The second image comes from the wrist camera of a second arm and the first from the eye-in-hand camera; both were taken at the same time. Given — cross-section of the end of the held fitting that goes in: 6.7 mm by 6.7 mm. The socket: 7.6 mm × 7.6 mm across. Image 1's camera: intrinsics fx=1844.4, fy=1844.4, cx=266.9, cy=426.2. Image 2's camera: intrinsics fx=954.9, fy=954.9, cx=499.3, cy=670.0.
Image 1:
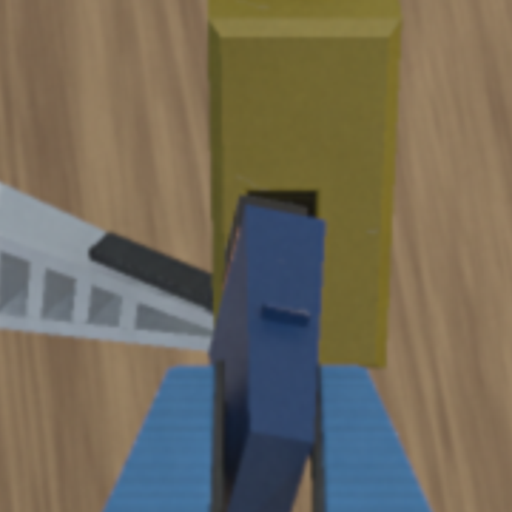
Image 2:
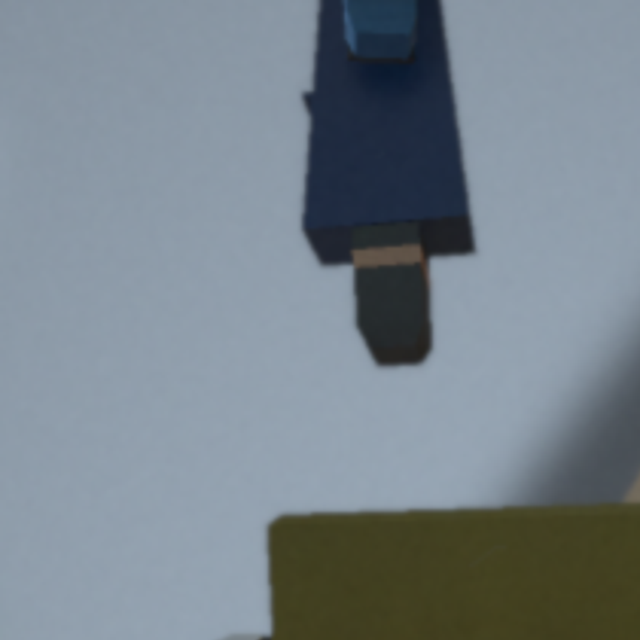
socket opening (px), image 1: (281, 223)
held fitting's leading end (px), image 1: (265, 220)
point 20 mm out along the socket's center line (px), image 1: (283, 323)
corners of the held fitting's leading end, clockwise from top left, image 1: (247, 195), (294, 204), (283, 244), (236, 235)
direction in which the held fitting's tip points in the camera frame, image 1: [0.00, -0.61, 0.79]
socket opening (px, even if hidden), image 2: (504, 522)
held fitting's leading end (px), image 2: (396, 356)
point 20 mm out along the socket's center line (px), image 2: (490, 334)
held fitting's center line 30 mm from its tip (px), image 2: (386, 77)
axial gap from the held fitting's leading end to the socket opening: 16.9 mm
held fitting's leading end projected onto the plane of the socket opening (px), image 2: (406, 521)
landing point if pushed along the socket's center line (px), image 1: (265, 140)

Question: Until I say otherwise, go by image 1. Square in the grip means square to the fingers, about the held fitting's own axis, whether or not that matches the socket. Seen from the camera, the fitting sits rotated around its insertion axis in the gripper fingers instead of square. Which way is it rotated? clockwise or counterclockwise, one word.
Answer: clockwise

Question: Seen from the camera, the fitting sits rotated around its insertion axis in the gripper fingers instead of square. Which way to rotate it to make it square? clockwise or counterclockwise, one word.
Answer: counterclockwise

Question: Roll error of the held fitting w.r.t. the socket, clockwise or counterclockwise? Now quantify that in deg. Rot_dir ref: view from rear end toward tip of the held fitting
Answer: clockwise, 13°

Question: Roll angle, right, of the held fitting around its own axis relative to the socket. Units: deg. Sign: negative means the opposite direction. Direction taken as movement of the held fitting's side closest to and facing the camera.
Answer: 13

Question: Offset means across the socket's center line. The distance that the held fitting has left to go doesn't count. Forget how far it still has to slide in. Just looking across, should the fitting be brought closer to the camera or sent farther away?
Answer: farther away

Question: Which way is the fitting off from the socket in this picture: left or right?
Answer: left

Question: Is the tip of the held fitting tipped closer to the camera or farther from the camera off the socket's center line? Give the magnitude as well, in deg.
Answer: closer, 2°
